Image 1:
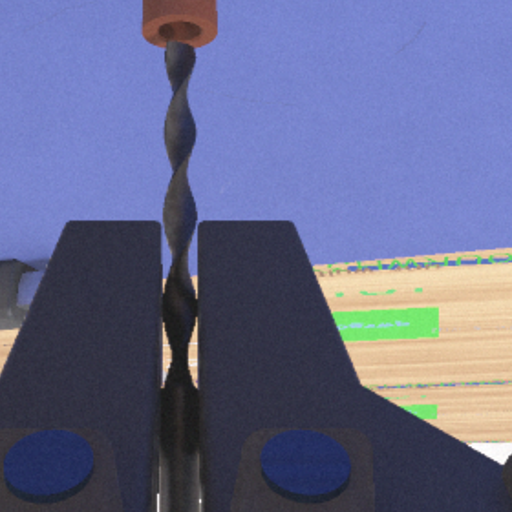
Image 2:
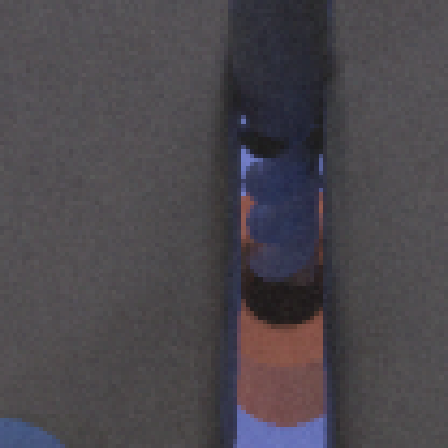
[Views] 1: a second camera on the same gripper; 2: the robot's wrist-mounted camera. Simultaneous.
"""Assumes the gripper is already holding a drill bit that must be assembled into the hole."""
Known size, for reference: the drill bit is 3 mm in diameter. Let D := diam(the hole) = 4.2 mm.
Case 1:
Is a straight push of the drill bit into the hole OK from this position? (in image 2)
Yes. It's lined up and straight, so push it straight in.
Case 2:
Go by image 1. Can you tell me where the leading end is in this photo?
(180, 45)
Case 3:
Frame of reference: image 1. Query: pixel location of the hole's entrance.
(179, 32)
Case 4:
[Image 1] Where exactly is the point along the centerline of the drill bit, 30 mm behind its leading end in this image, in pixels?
(179, 389)
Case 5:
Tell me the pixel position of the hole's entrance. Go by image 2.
(285, 273)
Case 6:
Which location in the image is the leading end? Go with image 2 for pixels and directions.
(283, 262)
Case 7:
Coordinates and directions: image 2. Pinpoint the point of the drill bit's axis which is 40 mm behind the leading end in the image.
(279, 6)
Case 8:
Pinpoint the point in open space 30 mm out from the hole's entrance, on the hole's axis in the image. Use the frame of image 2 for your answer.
(281, 107)
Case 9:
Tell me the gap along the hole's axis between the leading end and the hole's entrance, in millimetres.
1.3 mm
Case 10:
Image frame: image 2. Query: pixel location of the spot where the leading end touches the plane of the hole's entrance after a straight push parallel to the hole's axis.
(283, 267)
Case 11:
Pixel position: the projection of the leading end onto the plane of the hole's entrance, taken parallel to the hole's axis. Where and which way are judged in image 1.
(180, 33)
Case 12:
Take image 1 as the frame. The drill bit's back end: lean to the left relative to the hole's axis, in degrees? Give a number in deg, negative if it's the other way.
0
